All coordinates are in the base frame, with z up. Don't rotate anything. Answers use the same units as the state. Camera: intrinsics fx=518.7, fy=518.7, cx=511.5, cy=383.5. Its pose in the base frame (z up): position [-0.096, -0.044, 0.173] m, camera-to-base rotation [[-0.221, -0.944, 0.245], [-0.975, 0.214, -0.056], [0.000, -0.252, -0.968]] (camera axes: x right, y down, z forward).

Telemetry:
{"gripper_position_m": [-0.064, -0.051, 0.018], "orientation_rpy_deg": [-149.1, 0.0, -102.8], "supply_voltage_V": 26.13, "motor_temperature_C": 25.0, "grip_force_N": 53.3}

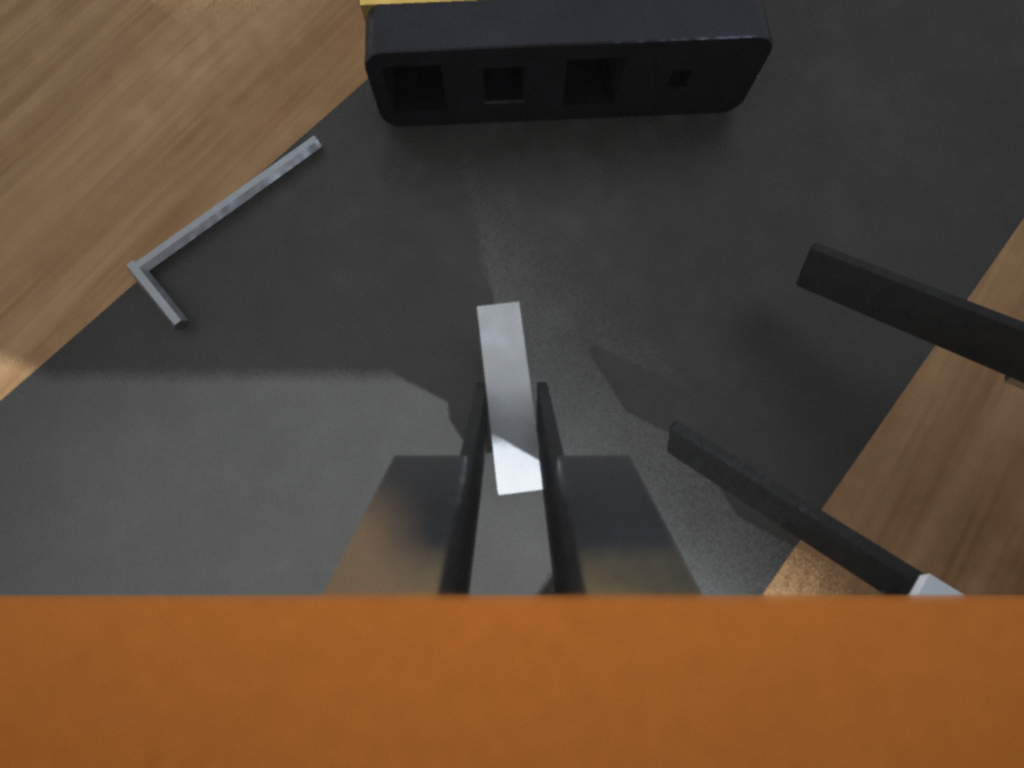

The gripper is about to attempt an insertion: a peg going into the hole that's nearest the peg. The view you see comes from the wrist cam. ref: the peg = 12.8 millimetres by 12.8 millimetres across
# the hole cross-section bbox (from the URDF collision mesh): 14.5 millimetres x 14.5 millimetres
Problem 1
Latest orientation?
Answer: [-149.1, 0.0, -102.8]

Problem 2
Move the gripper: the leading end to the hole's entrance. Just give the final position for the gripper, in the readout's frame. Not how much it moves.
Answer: [0.023, -0.072, 0.014]

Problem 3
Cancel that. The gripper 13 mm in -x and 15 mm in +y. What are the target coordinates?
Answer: [-0.077, -0.036, 0.018]
